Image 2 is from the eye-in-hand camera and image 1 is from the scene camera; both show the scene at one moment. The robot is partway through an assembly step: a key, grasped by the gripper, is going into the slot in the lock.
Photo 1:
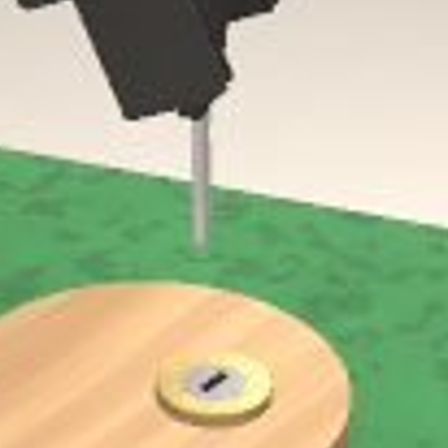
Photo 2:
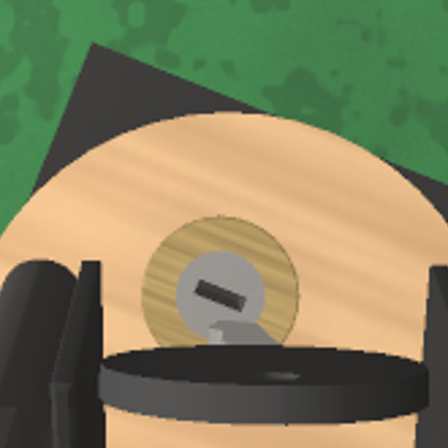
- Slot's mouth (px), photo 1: (214, 381)
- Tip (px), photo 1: (204, 246)
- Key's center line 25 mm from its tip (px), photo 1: (201, 134)
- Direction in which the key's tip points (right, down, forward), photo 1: [0.04, 0.80, 0.59]
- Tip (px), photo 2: (226, 329)
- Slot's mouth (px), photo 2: (220, 295)
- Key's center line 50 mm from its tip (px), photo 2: (270, 388)
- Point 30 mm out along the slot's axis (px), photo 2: (220, 308)
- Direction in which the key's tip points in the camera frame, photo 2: [-0.07, -0.02, 1.00]
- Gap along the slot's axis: 31 mm
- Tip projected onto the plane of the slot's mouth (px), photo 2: (224, 312)
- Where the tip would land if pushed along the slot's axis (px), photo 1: (201, 381)
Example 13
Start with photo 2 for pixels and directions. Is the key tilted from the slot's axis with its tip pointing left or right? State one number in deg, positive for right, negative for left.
-4
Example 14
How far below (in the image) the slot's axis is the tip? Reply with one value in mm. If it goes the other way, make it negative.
2
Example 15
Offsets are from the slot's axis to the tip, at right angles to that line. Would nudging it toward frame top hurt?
No
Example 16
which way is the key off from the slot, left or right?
right
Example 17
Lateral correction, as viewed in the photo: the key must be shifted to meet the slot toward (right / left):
Left
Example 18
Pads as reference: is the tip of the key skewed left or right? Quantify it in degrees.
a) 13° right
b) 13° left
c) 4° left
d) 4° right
c
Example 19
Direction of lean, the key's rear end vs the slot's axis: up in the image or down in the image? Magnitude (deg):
Down, 1°
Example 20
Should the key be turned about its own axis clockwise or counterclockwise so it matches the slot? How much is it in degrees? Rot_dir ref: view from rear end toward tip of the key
Clockwise, 21°
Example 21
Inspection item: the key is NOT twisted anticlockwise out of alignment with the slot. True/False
False
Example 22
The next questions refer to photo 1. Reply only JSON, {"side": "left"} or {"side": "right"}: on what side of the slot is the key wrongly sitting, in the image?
{"side": "left"}
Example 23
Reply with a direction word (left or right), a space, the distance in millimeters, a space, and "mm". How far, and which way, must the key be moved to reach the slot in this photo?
right 3 mm
